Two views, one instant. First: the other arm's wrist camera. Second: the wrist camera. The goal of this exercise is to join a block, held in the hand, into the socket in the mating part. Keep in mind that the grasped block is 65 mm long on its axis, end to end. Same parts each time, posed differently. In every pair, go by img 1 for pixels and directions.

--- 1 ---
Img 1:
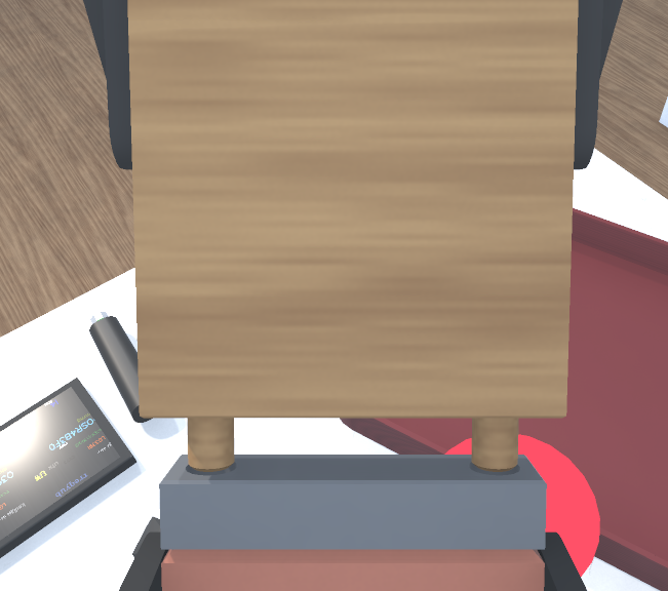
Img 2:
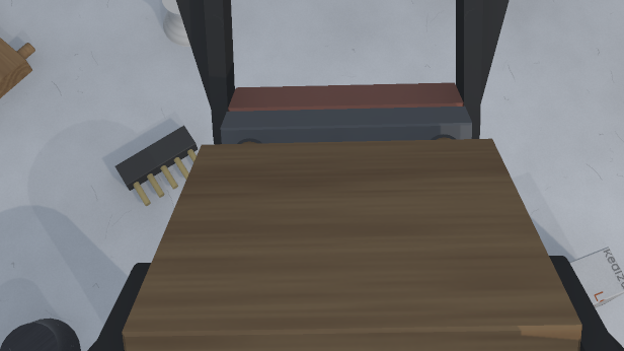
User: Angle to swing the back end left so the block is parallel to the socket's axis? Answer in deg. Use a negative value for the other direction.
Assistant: 0

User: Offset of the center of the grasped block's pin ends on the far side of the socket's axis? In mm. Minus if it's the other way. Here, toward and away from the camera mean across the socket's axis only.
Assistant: 0.0

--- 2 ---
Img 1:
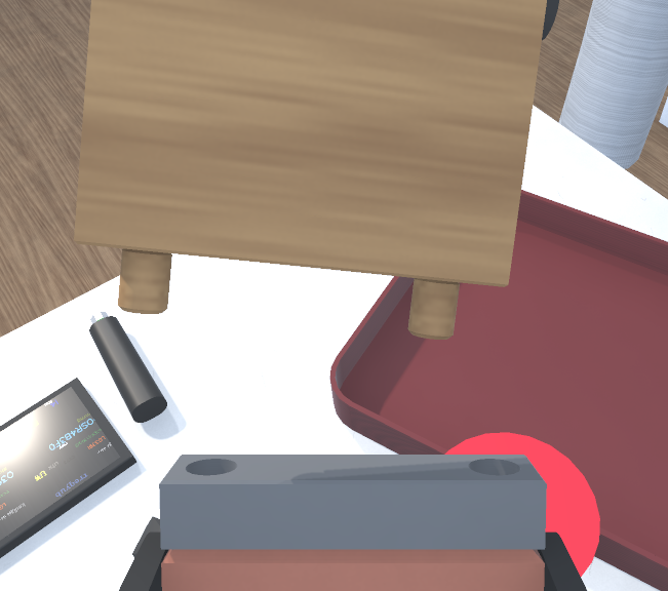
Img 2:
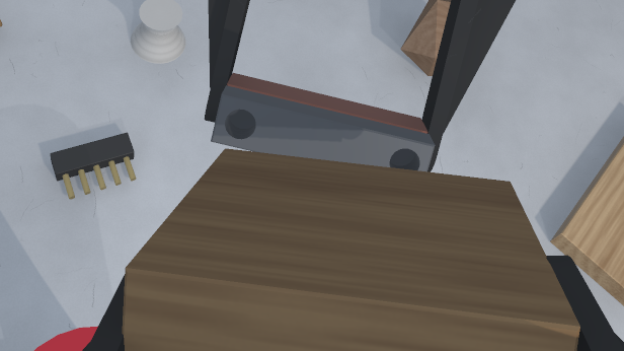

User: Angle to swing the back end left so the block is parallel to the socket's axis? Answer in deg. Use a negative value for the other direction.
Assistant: +6

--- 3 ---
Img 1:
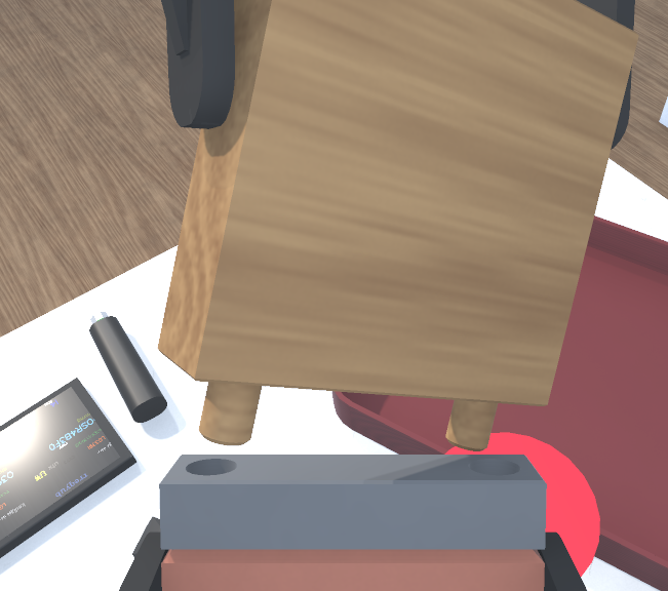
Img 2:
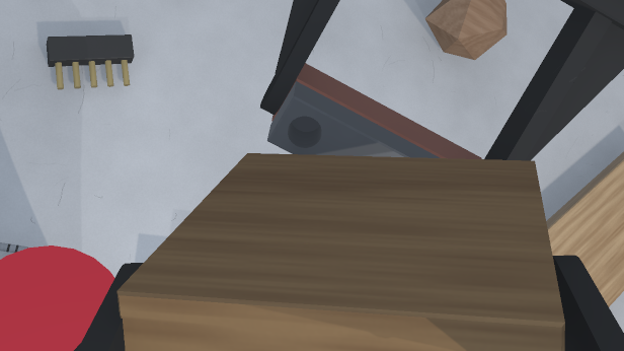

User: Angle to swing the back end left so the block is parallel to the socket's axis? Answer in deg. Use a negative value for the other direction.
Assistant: +12

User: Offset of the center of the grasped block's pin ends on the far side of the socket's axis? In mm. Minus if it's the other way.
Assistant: -2.9

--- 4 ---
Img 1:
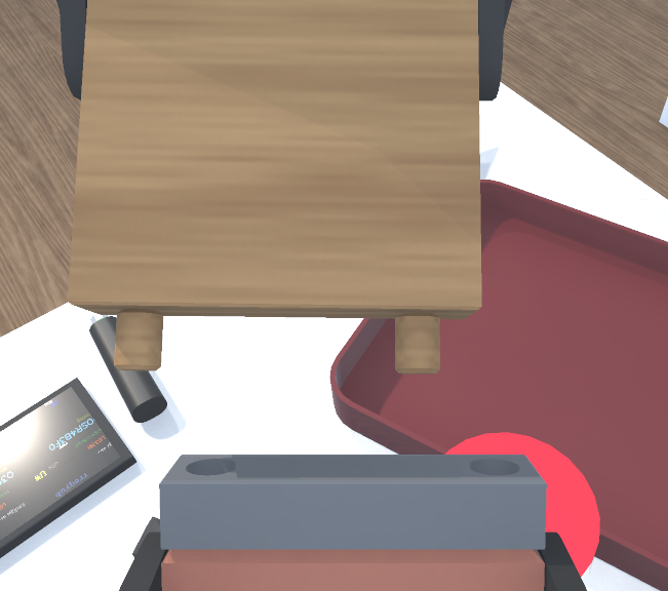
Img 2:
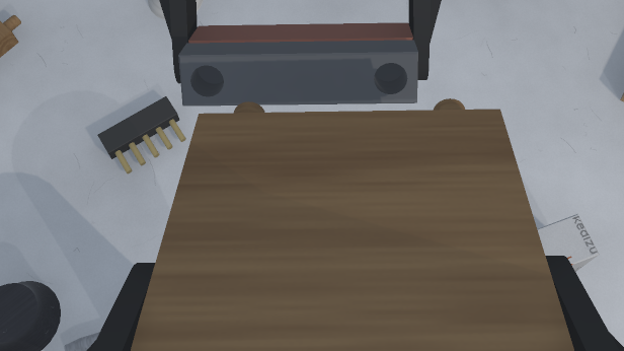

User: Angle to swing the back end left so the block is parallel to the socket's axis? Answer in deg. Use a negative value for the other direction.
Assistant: +1

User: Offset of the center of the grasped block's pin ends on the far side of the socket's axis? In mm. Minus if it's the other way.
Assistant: +2.9
